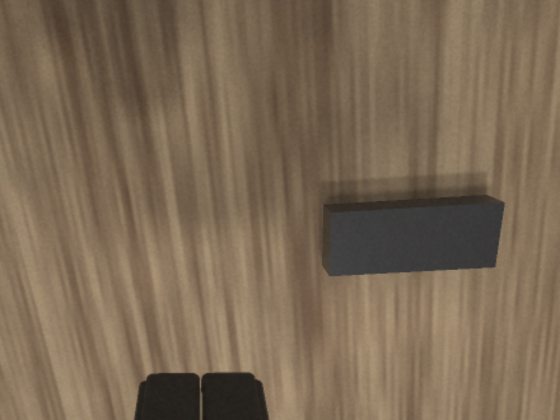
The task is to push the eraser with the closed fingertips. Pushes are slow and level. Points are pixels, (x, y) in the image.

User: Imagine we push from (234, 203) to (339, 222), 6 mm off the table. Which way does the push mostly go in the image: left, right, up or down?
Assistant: right

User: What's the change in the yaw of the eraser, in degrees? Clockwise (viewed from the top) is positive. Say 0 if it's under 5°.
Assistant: 0
